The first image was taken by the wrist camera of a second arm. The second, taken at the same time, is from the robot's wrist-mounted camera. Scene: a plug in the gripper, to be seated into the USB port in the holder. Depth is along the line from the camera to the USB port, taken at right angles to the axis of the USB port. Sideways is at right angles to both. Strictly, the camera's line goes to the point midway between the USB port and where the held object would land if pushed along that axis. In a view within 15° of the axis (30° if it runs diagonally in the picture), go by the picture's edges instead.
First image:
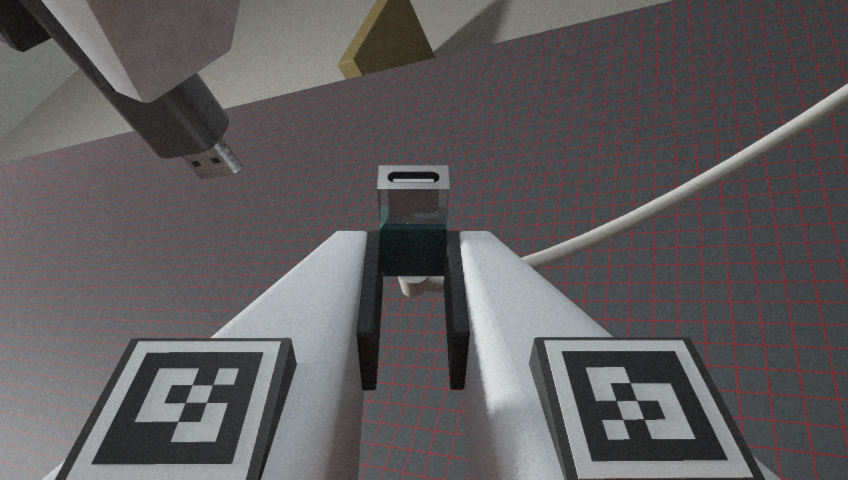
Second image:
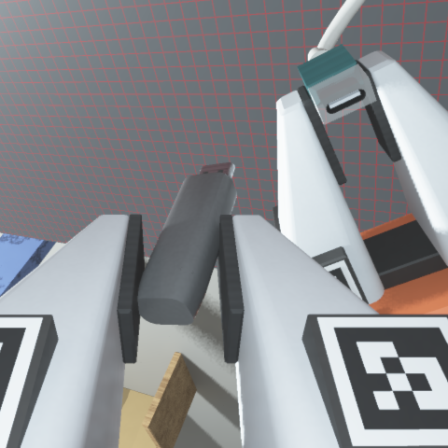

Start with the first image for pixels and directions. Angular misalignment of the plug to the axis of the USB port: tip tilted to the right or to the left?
Right
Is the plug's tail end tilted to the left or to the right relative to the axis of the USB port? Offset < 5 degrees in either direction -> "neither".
Left
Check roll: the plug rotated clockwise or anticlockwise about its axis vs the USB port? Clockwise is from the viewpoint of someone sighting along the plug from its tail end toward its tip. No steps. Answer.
Clockwise
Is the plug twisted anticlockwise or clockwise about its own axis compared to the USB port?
Clockwise
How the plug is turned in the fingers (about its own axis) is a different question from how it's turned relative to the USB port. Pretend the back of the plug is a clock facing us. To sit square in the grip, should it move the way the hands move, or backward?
It should move the way the hands move, 23°.
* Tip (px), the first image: [221, 172]
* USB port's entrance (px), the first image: [413, 176]
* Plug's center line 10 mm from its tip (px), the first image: [182, 122]
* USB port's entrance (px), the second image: [345, 101]
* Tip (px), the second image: [218, 167]
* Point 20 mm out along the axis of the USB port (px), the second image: [373, 146]
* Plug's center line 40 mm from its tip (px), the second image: [163, 310]
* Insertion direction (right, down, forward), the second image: [0.01, -0.59, 0.80]
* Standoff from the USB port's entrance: 1.4 mm
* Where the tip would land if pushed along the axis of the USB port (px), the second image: [217, 164]
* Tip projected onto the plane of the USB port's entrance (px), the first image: [223, 178]
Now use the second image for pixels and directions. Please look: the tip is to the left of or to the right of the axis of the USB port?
Left
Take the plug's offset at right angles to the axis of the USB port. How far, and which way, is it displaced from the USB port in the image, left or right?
30.3 mm left
